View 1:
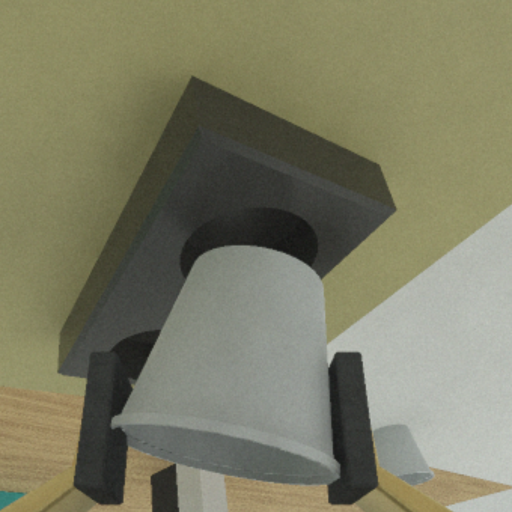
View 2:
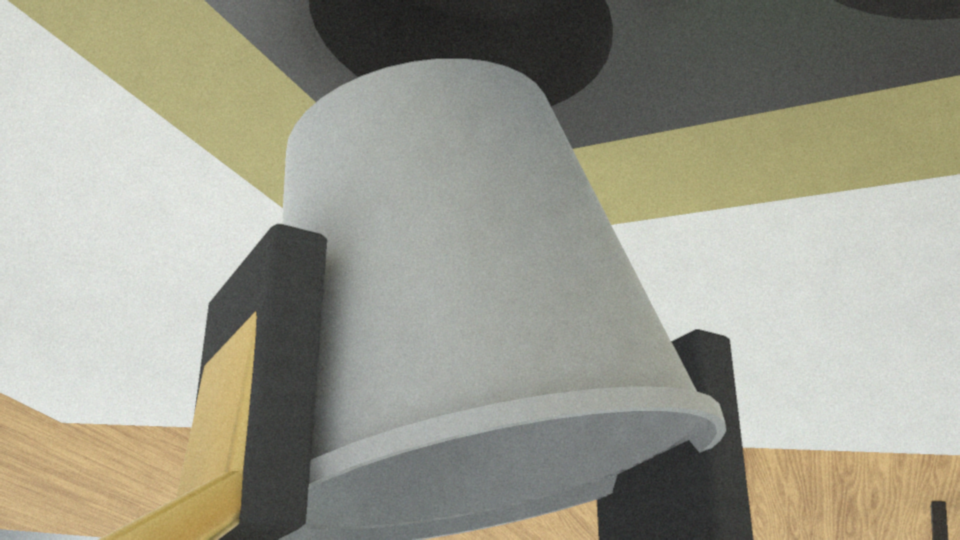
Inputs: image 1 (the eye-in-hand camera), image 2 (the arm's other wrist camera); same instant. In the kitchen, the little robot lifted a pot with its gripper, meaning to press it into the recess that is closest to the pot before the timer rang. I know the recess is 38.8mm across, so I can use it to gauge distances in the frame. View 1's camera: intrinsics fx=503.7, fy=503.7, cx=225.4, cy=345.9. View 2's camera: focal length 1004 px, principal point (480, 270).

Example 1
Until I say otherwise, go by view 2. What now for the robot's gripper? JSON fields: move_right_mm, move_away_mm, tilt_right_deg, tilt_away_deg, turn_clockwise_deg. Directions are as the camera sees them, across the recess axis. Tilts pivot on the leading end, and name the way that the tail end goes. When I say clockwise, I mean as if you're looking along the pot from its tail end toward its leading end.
{"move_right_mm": 2.3, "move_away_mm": -6.1, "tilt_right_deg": -20, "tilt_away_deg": 1, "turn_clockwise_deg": 0}
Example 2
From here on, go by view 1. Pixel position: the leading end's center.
(256, 284)
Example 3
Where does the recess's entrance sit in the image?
(249, 259)
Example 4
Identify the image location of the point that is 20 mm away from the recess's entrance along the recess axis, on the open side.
(259, 318)
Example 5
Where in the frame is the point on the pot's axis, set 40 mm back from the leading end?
(226, 437)
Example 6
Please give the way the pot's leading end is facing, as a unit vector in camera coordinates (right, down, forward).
[0.20, -0.91, 0.37]
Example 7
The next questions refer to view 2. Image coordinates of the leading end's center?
(420, 140)
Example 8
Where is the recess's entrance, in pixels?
(459, 28)
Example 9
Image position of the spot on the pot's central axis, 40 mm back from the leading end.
(485, 445)
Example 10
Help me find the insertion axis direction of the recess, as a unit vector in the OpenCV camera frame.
[0.13, -0.89, 0.43]
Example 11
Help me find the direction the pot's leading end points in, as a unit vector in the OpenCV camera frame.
[-0.20, -0.90, 0.39]
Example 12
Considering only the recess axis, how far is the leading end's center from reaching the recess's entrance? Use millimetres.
13.7 mm
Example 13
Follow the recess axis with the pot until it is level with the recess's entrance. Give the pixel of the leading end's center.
(436, 53)
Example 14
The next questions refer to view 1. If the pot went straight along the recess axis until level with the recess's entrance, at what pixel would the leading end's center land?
(249, 243)
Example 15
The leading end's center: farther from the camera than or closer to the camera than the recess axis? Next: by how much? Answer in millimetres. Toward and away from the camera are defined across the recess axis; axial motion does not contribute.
Closer, 6.5 mm
